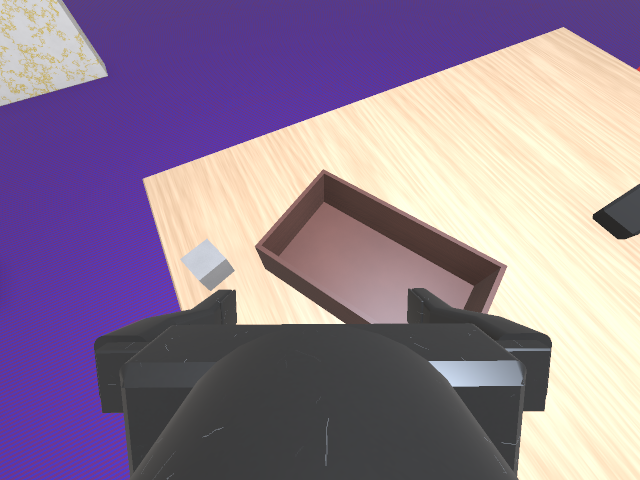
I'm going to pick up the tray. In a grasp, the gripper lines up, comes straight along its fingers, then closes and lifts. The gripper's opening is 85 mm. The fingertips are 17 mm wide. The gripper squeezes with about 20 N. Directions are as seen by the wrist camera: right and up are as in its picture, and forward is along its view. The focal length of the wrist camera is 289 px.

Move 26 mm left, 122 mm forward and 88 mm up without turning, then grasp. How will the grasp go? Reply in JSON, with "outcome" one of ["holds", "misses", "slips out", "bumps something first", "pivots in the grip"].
{"outcome": "misses"}

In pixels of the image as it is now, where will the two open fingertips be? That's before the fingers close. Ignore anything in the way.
[246, 180] and [338, 179]
